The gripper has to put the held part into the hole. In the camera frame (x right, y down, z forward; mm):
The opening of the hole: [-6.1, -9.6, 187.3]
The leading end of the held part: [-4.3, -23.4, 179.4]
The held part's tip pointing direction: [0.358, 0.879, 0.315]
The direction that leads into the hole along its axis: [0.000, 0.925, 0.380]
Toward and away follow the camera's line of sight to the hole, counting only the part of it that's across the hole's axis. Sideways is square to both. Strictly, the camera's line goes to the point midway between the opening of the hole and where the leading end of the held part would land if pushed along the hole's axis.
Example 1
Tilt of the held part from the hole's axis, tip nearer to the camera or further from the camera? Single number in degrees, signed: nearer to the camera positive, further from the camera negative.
+3

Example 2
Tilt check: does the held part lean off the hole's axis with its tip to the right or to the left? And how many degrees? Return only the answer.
Right, 21°

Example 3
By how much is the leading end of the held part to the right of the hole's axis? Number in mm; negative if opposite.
+1.7

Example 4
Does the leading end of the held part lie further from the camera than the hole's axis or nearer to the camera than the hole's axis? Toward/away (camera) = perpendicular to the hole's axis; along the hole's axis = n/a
Nearer
